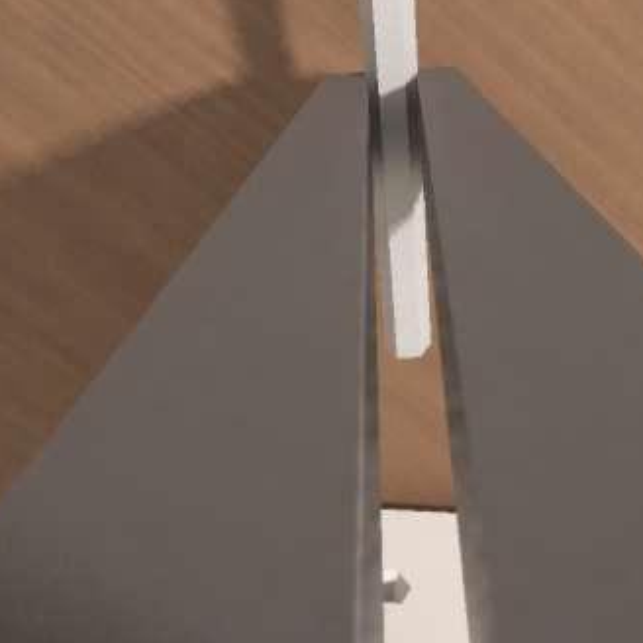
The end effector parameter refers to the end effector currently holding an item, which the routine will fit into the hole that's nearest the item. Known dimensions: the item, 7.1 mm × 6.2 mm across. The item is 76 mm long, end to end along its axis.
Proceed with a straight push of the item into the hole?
Not yet. Swing the item's rear end 9.5 degrees right and 11.2 degrees to the far side, pivoting on its tip. Turn it 2.9 degrees counterclockwise, as seen from its rear end. Shift the item 2.9 mm right and 2.4 mm to the near side. Then push it straight in.
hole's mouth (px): [388, 586]
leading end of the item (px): [408, 343]
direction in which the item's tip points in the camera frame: [0.06, 0.90, 0.44]
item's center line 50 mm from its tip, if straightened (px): [455, 33]
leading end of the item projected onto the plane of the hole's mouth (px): [372, 572]
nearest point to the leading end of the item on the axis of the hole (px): [425, 355]
